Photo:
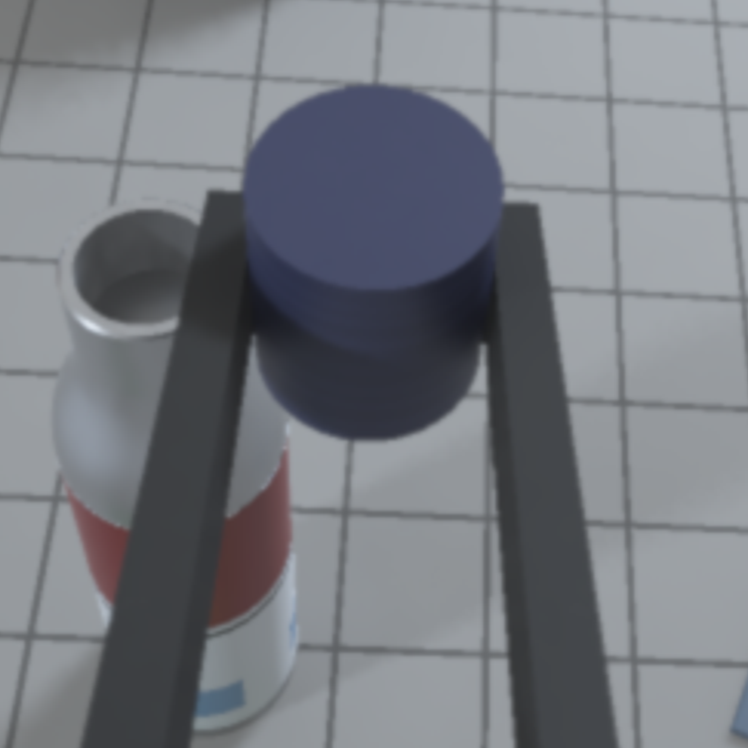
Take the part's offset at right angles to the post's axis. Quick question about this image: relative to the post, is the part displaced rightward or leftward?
It's displaced rightward.
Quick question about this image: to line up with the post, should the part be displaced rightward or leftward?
It should be displaced leftward.
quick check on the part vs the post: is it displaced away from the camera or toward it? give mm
toward the camera, 14.8 mm
